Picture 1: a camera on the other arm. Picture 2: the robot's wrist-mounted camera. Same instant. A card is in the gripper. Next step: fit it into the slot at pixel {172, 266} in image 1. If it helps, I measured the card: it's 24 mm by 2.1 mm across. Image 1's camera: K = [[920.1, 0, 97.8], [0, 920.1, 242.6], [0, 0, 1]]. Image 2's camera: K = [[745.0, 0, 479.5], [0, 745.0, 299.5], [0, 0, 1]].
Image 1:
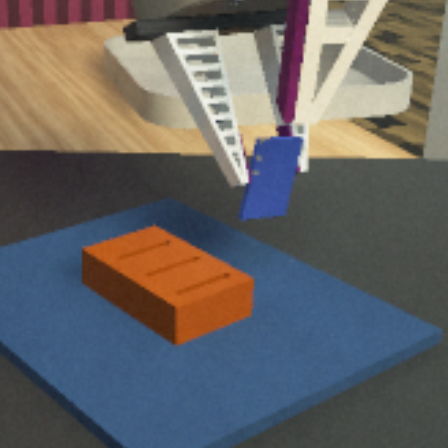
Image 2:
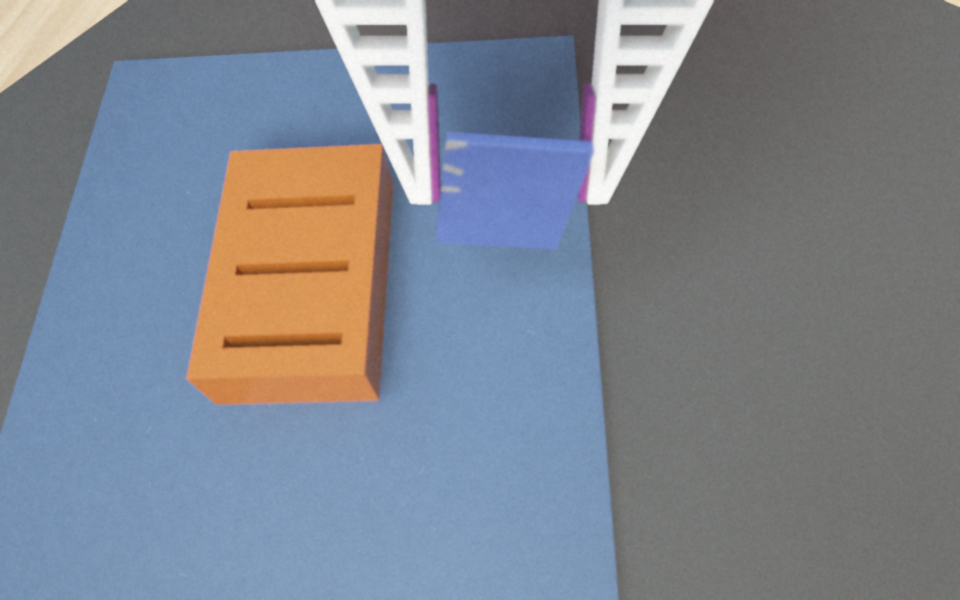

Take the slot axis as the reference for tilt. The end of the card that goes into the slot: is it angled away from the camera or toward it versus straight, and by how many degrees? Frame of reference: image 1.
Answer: Toward the camera, 6°

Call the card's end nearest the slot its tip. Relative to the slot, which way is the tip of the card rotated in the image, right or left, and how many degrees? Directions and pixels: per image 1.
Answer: Left, 9 degrees

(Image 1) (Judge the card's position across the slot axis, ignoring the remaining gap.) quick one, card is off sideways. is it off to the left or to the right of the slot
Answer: to the right

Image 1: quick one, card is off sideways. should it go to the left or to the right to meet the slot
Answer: to the left

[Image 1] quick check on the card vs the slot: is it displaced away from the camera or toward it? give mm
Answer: away from the camera, 29.6 mm

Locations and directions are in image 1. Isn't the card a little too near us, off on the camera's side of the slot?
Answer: No

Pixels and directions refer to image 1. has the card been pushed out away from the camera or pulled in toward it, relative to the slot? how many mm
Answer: pushed out away from the camera, 29.6 mm
